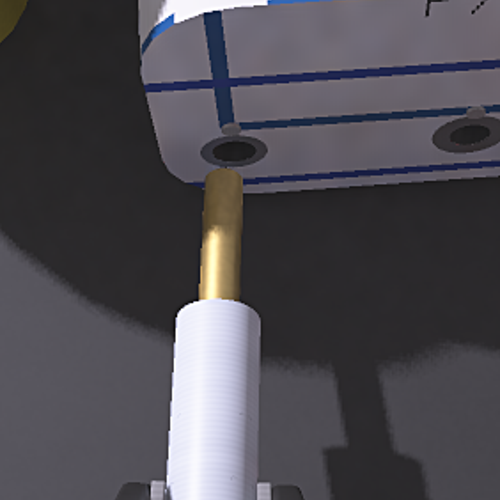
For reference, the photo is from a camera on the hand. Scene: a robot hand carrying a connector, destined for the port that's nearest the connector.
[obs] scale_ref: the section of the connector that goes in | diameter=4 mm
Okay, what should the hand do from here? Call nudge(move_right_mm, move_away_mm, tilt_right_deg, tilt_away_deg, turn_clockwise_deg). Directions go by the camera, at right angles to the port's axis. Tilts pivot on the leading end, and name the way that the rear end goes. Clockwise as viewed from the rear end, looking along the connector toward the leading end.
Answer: nudge(1.2, 1.7, 4, 11, 0)
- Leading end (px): (224, 175)
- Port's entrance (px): (234, 151)
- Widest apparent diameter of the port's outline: 44 px
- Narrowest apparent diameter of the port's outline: 21 px
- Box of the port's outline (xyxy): [212, 140, 255, 161]
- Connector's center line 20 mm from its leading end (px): (217, 339)
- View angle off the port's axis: 62°
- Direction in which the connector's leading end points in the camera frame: [-0.01, -0.85, 0.53]
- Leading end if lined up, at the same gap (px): (236, 182)
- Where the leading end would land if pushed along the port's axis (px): (222, 144)
